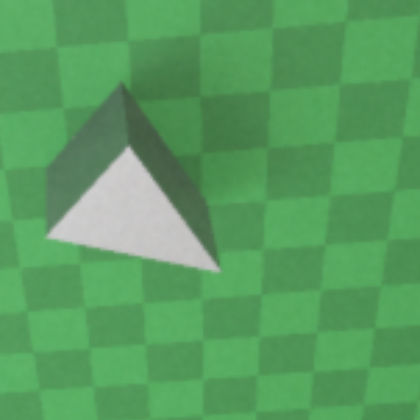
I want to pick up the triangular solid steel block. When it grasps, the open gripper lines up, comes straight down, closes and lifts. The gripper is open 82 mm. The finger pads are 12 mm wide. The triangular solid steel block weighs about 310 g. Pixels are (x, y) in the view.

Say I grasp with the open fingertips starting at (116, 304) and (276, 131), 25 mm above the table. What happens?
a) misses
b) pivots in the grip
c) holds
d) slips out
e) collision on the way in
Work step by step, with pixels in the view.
Way in: clear.
The fingers overlap it by 11 mm from their tips.
Width at the pads: 13 mm
Once gripped, the pads press on it about 20° from head-on.
Weight: about 310 g
Center of mass: (129, 185), 22 mm horizontally from the middle of where it's gripped
The pads can hold that.
Answer: c
